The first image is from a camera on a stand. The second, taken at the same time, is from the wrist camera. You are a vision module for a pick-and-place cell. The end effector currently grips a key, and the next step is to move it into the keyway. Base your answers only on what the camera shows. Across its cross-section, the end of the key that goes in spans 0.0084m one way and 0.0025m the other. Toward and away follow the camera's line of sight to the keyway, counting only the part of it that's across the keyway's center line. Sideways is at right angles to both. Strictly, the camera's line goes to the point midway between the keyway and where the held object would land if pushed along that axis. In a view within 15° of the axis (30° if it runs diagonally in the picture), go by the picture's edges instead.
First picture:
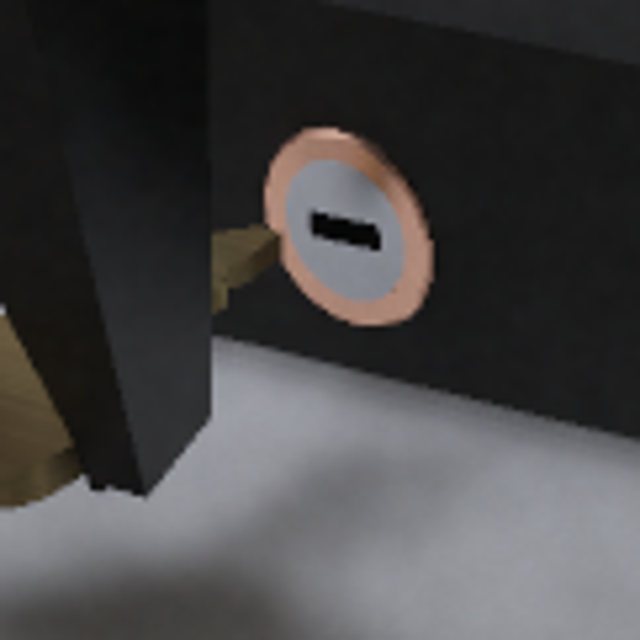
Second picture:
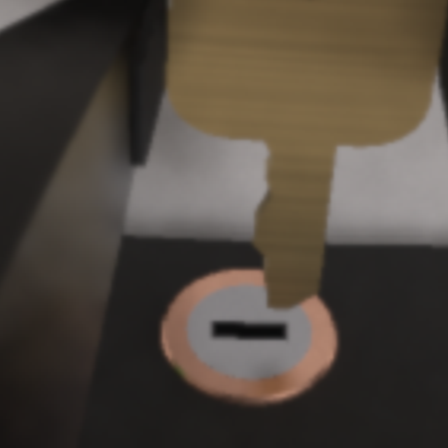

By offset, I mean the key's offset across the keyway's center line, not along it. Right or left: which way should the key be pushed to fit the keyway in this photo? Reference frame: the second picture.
It should be pushed to the left.
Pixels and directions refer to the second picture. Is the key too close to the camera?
Yes.
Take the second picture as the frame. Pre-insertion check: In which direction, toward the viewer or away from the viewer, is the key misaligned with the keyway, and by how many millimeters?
Toward the viewer, 1.2 mm
